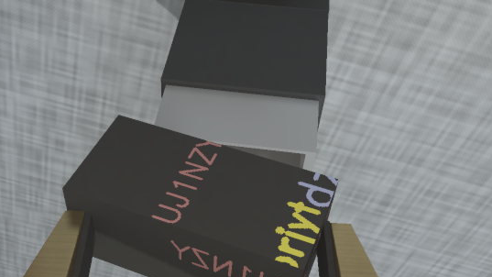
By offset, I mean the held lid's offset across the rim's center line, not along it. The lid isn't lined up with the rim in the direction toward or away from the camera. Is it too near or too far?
Too near
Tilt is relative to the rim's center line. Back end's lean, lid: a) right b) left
b
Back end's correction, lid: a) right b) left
a
